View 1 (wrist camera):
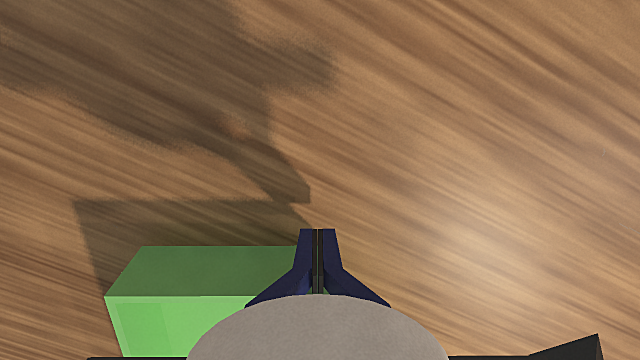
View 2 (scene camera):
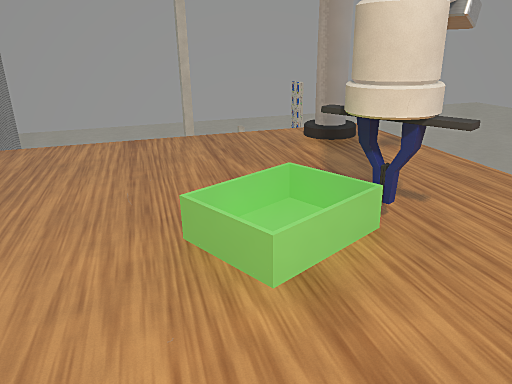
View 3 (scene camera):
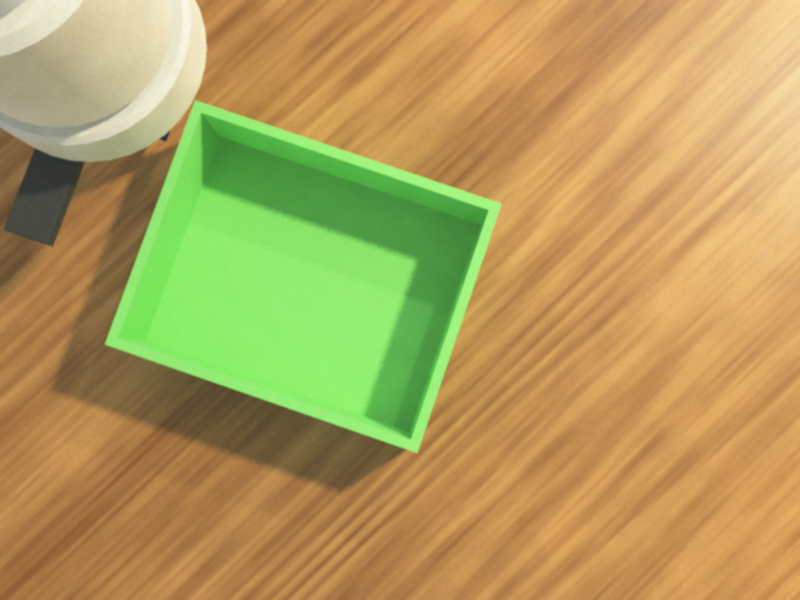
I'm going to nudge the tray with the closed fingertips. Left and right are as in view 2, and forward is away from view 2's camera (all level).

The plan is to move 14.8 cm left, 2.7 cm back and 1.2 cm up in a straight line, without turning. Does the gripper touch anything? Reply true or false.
true
